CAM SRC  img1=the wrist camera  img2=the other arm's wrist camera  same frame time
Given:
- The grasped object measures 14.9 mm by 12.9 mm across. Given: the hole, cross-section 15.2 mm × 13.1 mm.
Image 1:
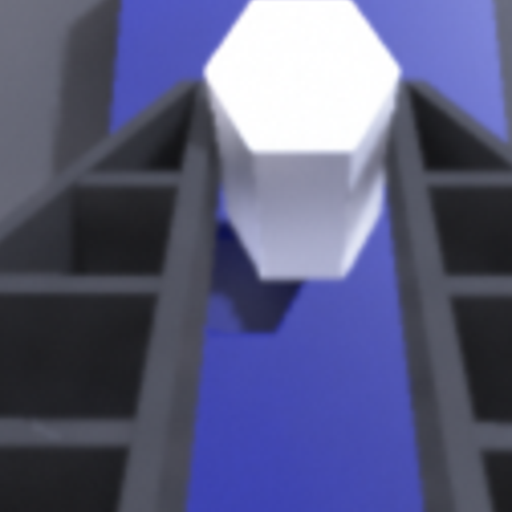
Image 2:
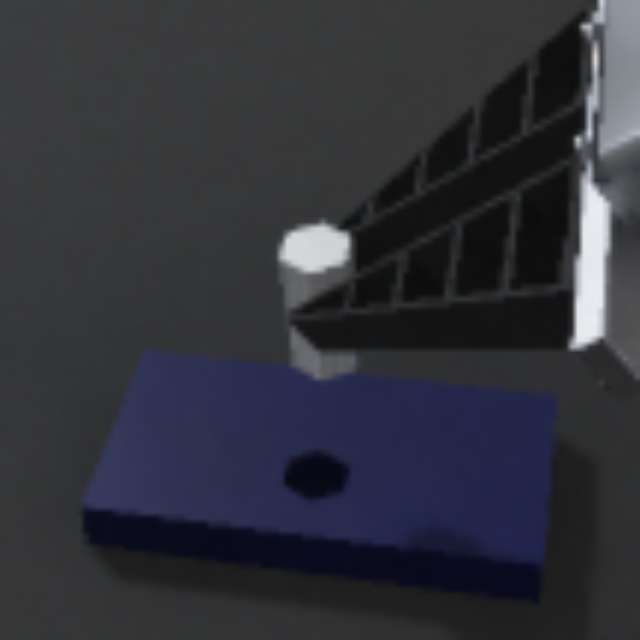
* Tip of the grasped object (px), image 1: (302, 213)
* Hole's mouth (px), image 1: (243, 275)
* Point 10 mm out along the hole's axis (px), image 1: (245, 251)
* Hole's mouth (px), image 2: (316, 474)
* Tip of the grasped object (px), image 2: (328, 355)
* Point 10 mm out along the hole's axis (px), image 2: (316, 441)
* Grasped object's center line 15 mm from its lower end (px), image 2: (321, 301)
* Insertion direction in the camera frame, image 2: [0.01, 0.80, 0.60]
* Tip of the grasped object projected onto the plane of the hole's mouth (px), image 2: (328, 459)
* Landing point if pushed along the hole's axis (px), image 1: (284, 291)
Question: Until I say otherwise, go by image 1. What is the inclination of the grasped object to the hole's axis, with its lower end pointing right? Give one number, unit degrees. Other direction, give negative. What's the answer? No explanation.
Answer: 4.2
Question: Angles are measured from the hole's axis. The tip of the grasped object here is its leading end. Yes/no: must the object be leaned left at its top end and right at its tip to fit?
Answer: no
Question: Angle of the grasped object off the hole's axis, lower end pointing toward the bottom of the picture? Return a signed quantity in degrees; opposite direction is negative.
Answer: 3.9
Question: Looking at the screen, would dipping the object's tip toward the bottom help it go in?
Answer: No
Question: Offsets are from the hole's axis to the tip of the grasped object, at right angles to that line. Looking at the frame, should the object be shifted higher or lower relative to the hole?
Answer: Higher
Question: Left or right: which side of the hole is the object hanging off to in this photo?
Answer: right
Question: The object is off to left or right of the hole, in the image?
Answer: Right
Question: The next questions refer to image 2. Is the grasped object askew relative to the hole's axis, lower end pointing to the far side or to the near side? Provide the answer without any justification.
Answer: Far side
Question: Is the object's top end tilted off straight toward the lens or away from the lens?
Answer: Toward the lens, 3.5 degrees.
